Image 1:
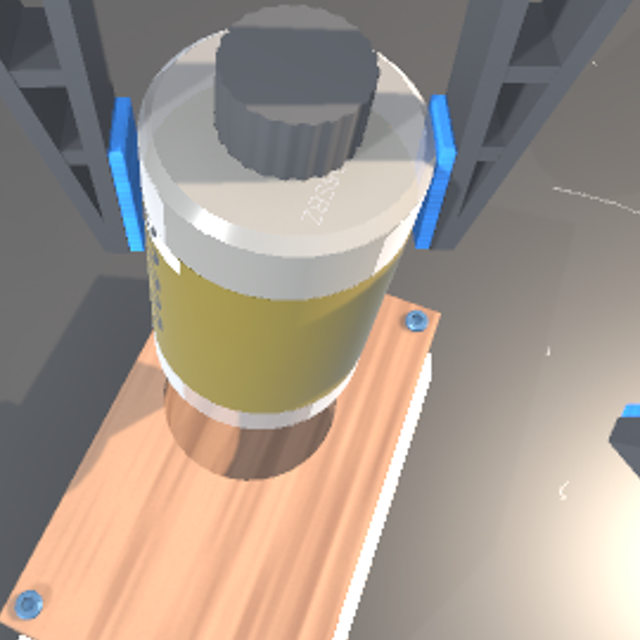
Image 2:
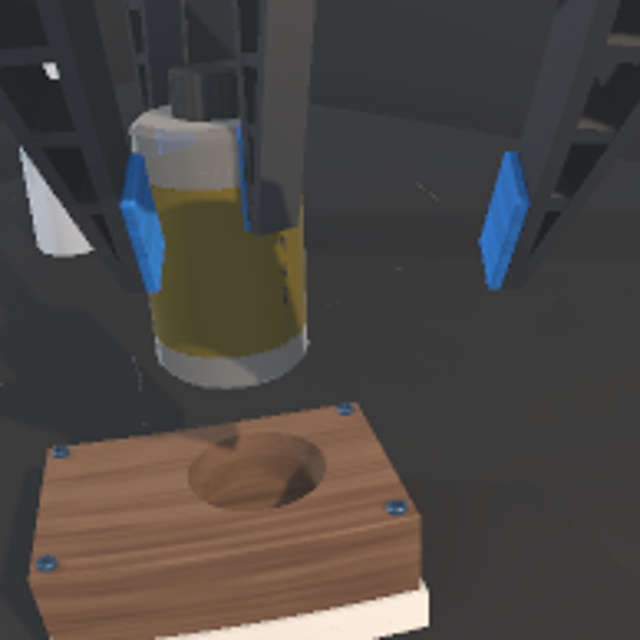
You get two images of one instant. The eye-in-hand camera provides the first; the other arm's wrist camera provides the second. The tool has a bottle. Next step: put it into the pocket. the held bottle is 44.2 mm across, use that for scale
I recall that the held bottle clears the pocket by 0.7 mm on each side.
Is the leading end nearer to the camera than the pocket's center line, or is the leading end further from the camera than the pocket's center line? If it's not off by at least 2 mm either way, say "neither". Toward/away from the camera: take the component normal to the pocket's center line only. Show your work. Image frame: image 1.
Image 1: leading end at (257, 332), pocket at (250, 393)
Image 2: leading end at (232, 352), pocket at (256, 468)
Let g be the gap along the axis, d the offset away from image 1's camera, and s the offset to the right in image 1
s ≈ 2.2 mm
In image 1 it looks 12.7 mm out along the axis: 0.37 g + 0.93 d - 0.01 s = 12.7
In image 2 it looks 34.8 mm out along the axis: 0.83 g + 0.27 d - 0.49 s = 34.8
Solving: g = 44.5 mm, d = -4.0 mm
Final answer: nearer
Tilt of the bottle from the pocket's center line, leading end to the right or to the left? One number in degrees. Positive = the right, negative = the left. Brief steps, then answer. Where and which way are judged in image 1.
Leading end at (257, 332)
50 mm back along its center line: (277, 201)
If it were straight, that would be at (255, 201)
The difference has a component of 21.6 px to the right
At about 6.01 px/mm, that's 21.6 / 6.01 = 3.6 mm
Its back end leans asin(3.6 / 50) = 4° that way, so its leading end points to the left
Final answer: -4
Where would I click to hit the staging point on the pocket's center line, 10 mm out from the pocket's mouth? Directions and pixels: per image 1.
(249, 378)
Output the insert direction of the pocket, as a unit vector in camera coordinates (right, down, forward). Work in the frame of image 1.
[0.00, 0.56, 0.83]
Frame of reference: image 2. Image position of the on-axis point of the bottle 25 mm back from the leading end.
(226, 274)
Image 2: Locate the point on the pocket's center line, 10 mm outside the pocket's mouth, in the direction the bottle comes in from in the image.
(253, 443)
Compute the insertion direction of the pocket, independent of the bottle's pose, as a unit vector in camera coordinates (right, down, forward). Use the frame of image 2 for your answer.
[0.07, 0.94, 0.33]
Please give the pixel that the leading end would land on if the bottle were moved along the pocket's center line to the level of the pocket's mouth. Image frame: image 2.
(249, 476)
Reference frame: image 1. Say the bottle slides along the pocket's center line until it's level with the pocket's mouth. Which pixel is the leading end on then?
(258, 408)
